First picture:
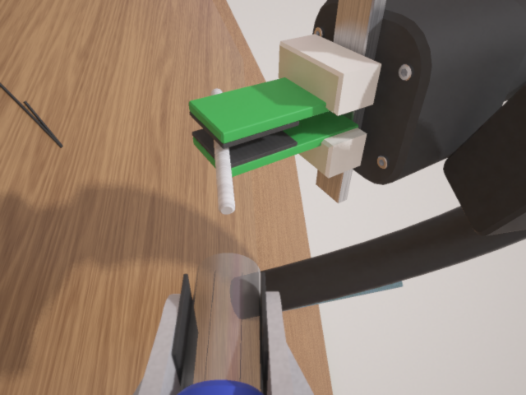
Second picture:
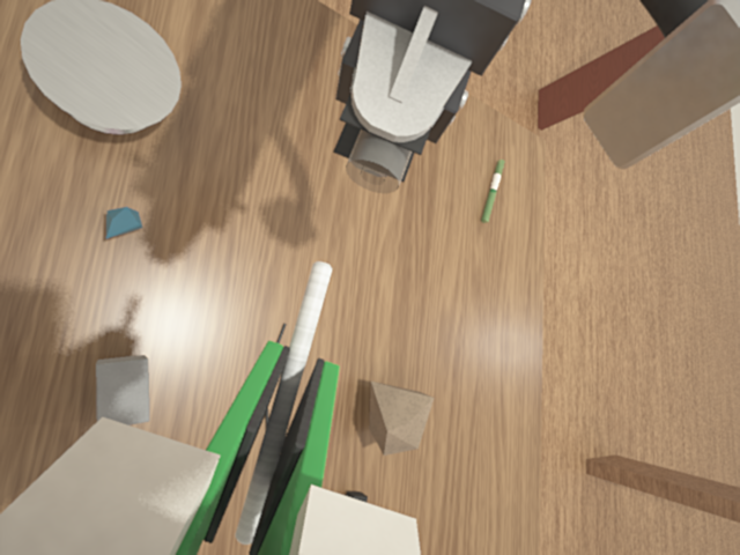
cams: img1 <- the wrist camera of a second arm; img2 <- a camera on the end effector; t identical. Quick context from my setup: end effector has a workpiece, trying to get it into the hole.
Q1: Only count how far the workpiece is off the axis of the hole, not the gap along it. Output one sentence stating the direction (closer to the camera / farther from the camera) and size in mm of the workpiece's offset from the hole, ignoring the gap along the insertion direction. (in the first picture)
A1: The workpiece is 3.3 mm farther from the camera.
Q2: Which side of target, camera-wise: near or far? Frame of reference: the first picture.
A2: Far.
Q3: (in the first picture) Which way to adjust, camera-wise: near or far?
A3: Near.
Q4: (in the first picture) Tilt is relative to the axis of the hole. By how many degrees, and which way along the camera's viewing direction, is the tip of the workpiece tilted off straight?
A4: 5° away from the camera
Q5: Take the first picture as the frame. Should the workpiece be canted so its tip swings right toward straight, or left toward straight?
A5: Left
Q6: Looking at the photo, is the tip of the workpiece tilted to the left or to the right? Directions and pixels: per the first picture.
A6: To the right.
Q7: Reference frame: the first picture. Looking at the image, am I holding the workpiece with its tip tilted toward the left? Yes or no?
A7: No
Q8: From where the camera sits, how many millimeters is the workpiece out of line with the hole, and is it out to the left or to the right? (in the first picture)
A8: 1.3 mm, to the left
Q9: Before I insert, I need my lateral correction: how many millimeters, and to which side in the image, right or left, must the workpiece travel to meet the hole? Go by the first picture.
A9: 1.3 mm, right
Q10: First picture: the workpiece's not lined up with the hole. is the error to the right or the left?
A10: to the left
